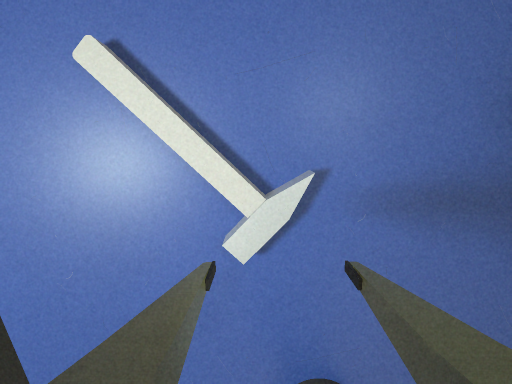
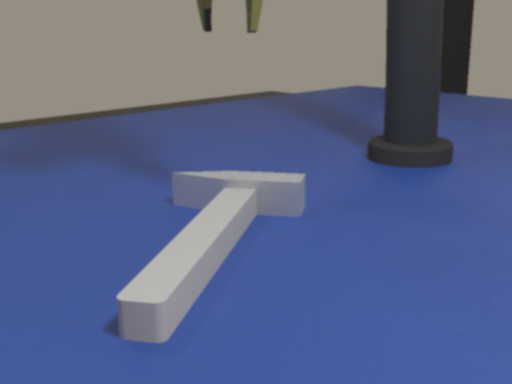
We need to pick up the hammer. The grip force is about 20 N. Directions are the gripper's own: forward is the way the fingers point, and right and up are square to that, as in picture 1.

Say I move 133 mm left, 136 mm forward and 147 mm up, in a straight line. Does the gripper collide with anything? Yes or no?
Yes

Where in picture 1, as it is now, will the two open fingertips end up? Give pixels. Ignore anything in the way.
(89, 47) and (156, 46)

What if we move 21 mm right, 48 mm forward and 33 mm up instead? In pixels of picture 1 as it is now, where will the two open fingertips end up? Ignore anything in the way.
(259, 183) and (355, 182)

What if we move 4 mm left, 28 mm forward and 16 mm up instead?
(215, 218) and (322, 217)

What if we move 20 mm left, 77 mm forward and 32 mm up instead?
(204, 180) and (285, 179)

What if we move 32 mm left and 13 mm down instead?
(152, 290) and (278, 290)

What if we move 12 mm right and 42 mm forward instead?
(245, 235) and (342, 235)

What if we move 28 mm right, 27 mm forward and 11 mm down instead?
(271, 261) and (376, 261)

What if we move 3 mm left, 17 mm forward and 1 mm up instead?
(215, 249) and (328, 249)

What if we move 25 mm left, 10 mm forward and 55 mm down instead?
(178, 349) and (288, 349)
